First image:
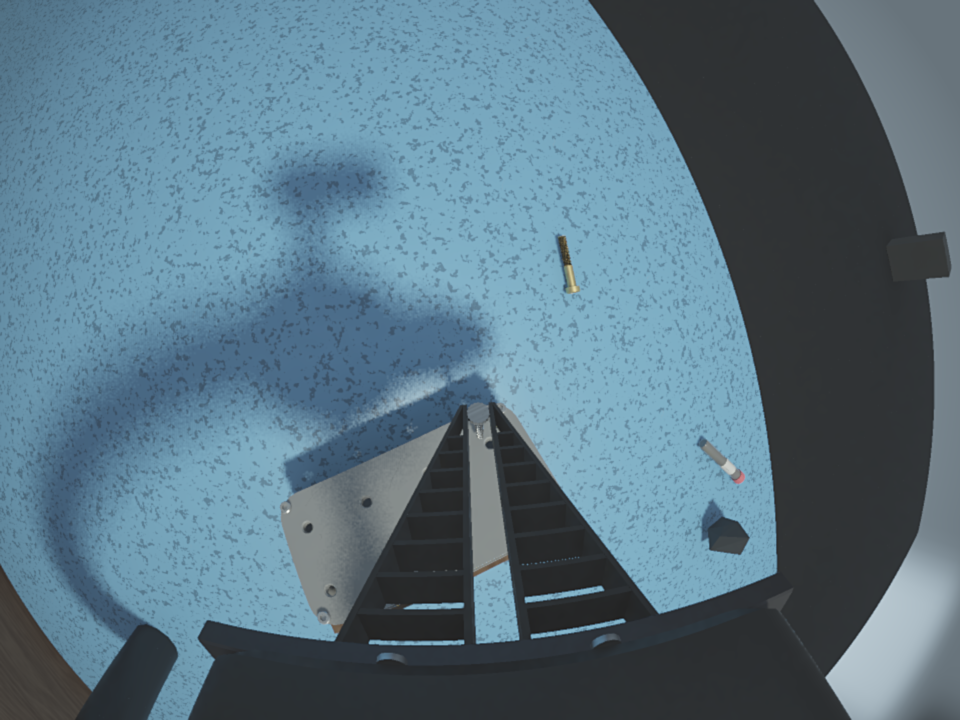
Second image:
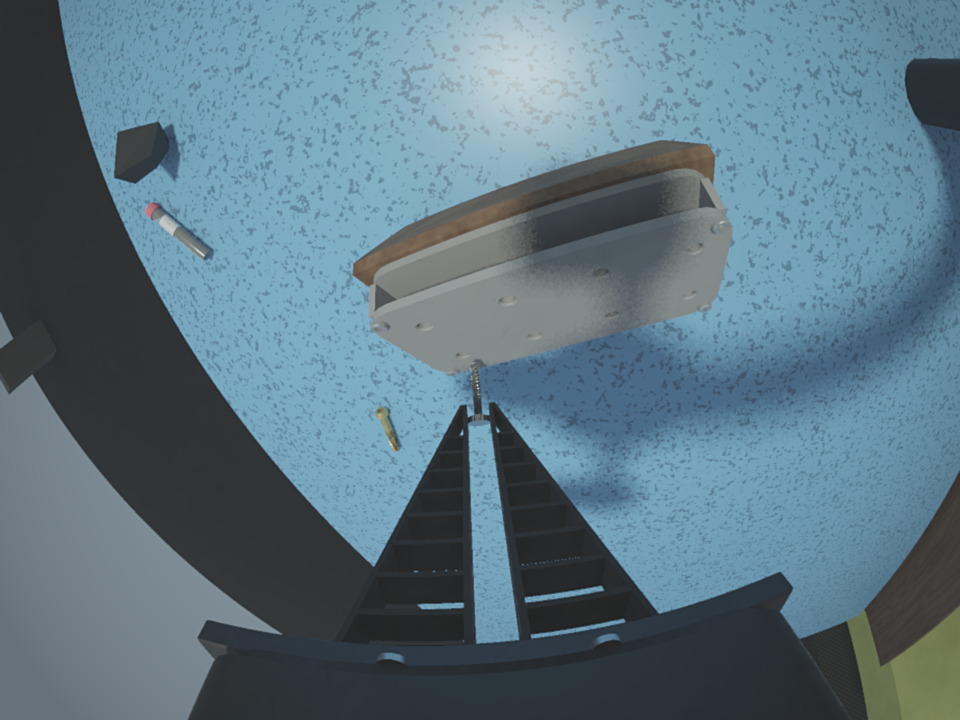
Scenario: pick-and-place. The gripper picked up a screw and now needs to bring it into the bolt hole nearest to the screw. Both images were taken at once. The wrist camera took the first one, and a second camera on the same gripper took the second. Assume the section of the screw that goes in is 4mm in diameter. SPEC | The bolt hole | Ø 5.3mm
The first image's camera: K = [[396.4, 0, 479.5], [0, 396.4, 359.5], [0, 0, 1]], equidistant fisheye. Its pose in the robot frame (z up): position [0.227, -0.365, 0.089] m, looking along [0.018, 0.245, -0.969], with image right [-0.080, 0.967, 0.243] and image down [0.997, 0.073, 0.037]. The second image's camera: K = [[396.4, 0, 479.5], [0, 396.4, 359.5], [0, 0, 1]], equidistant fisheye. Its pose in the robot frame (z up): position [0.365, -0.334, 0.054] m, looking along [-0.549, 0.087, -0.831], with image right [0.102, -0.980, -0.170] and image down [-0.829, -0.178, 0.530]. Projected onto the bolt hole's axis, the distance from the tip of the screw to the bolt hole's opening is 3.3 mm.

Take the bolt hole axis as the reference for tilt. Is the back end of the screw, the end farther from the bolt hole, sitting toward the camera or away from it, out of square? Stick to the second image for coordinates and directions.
Toward the camera
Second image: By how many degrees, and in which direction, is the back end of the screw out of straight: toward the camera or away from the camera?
2°, toward the camera
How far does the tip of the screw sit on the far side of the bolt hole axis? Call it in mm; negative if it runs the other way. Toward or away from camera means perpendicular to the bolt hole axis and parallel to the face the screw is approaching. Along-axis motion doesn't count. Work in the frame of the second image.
+3.3
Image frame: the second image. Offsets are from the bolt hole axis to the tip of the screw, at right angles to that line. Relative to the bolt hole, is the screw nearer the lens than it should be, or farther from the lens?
Farther
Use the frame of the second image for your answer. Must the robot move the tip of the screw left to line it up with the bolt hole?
Yes
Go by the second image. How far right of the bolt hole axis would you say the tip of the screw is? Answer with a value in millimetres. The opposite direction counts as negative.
+4.6
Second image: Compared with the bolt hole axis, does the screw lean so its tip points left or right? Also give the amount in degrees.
1 degree right
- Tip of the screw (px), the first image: (480, 435)
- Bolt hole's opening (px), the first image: (490, 443)
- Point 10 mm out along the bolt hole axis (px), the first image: (489, 435)
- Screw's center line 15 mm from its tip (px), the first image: (479, 423)
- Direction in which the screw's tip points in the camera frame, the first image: [0.03, 0.51, 0.86]
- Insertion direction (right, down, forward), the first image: [0.05, 0.54, 0.84]
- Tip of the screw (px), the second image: (474, 364)
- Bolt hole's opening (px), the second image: (463, 355)
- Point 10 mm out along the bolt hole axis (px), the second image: (465, 376)
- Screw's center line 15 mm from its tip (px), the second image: (476, 395)
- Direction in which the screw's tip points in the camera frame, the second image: [-0.08, -0.91, 0.40]
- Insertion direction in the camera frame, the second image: [-0.10, -0.92, 0.38]
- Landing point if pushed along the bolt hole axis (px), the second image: (473, 357)
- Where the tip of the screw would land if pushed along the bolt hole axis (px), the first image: (480, 437)
